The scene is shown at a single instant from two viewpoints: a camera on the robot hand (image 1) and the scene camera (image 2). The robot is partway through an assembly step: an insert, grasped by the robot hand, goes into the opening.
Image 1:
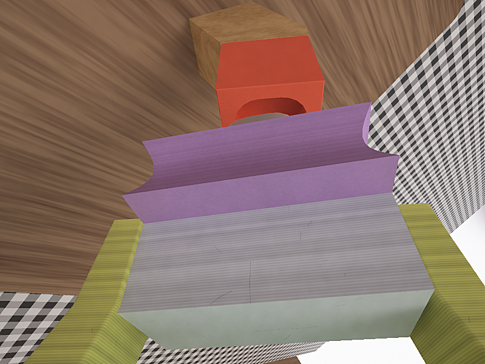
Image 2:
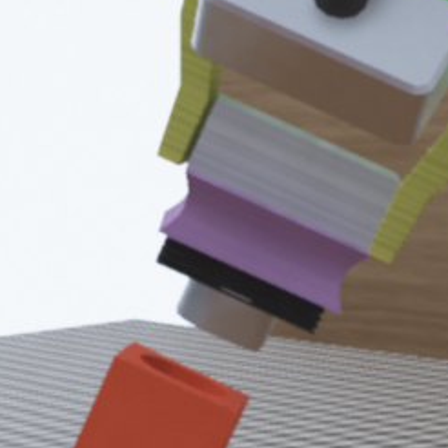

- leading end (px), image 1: (262, 138)
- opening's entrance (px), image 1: (270, 121)
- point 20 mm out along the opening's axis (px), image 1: (273, 154)
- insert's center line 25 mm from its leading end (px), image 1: (265, 190)
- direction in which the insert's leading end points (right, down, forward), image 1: [0.01, -0.72, 0.69]
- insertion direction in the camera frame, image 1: [0.00, -0.72, 0.69]
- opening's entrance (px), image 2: (184, 375)
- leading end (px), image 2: (217, 330)
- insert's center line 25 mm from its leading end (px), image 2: (253, 255)
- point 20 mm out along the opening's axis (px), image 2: (211, 316)
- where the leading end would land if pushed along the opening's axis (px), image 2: (193, 383)
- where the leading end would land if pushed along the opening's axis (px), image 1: (260, 110)
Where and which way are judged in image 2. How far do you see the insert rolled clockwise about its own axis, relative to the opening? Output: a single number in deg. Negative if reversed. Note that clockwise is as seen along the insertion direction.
-7
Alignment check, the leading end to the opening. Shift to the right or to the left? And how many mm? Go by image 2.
3 mm left
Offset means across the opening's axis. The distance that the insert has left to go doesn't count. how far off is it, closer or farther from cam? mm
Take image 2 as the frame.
closer, 6 mm
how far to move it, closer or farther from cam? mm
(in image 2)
farther, 6 mm
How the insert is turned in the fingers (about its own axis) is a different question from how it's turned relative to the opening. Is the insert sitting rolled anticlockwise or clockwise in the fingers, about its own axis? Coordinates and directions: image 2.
anticlockwise
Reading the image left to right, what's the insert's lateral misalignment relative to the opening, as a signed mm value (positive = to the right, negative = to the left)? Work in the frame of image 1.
-4 mm
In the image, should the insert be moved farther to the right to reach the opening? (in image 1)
Yes
